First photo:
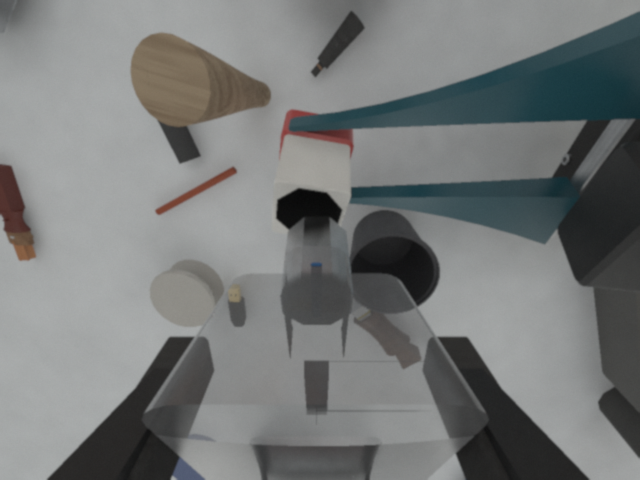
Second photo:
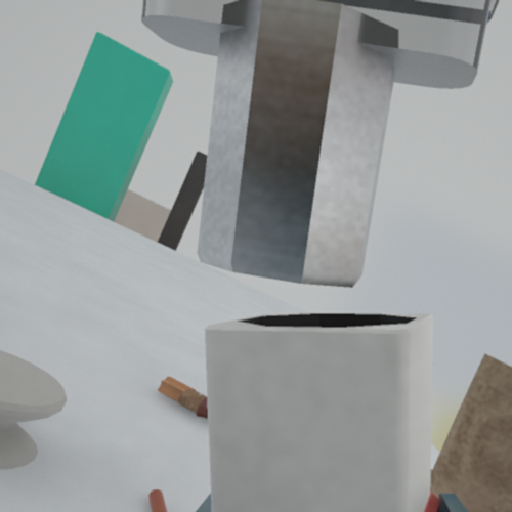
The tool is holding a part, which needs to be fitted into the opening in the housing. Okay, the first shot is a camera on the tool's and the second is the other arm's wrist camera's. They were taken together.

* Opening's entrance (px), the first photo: (308,214)
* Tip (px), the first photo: (317,238)
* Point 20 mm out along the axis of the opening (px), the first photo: (303,258)
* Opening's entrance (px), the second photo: (328,319)
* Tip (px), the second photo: (281,272)
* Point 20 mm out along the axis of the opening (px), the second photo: (327,168)
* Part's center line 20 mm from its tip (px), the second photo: (303,113)
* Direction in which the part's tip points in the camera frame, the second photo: [-0.15, 0.96, 0.22]
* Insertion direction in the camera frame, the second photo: [0.01, 0.99, 0.16]
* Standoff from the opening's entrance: 6 mm
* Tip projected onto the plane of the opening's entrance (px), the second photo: (282,321)
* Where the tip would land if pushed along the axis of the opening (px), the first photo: (318,225)

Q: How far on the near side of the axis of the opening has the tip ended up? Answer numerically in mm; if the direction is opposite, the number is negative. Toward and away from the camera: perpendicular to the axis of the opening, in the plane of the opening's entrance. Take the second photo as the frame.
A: 3

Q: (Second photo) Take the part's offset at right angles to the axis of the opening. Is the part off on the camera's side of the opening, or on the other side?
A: the camera's side

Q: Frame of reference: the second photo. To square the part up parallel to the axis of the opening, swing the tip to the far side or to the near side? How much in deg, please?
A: 4° to the near side

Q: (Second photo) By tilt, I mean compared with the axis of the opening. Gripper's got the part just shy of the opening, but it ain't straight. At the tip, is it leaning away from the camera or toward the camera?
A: Away

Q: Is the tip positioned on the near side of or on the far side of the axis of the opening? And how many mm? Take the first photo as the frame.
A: 5 mm to the far side

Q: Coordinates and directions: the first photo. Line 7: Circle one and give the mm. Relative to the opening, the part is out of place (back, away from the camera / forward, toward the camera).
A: Back, away from the camera, 5 mm
